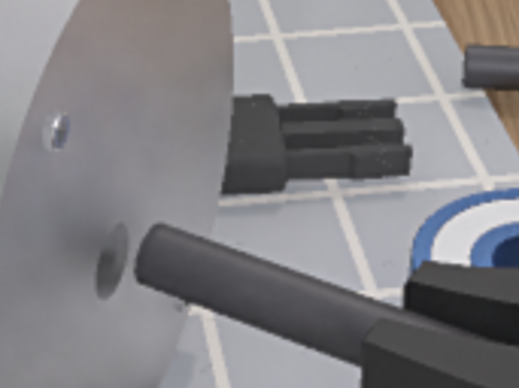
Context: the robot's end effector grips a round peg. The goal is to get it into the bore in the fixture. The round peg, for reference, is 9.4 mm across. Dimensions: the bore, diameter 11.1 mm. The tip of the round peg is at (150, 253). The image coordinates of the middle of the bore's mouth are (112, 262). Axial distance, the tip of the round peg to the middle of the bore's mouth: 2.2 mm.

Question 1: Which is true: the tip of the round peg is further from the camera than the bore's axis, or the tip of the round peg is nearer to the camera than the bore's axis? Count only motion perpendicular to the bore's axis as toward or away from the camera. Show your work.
Tip at (150, 253), bore at (112, 262)
Gap along the axis ≈ 2.2 mm
Pushed straight in, it lands at (136, 249)
Its miss has a component of 20.4 px further from the camera
Scale that way ≈ 2.35 px/mm
Offset = 20.4 / 2.35 = 8.7 mm
Answer: Further
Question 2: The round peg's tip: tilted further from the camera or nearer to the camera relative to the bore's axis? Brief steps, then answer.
If it were straight, the round peg would be seen about 72° from end-on
It's seen about 67° from end-on
Its back end leans 72 - 67 = 5° nearer to the camera, so its tip points further from the camera
Answer: Further
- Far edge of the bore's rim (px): (125, 265)
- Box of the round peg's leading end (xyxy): [134, 222, 167, 284]
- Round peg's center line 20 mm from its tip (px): (276, 299)
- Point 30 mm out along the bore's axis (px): (321, 317)
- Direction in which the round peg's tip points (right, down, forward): [-0.86, -0.32, 0.39]
